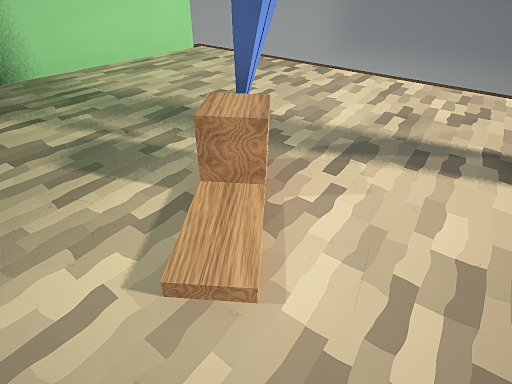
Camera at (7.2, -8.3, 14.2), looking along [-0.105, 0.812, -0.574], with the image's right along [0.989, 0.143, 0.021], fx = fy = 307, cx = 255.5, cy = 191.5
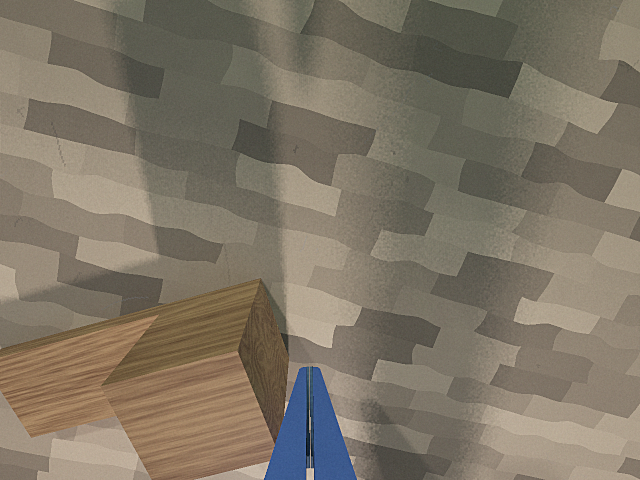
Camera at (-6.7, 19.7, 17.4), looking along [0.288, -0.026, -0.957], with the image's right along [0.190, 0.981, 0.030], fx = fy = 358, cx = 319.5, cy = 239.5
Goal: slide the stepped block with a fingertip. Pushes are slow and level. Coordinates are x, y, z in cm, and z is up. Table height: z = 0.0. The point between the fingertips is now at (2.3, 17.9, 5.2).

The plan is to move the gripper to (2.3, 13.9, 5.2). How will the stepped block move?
It slides along with almost no turn.

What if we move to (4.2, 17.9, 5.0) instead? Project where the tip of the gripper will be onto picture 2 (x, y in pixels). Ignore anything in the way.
(318, 406)

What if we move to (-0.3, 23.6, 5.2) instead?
(444, 286)
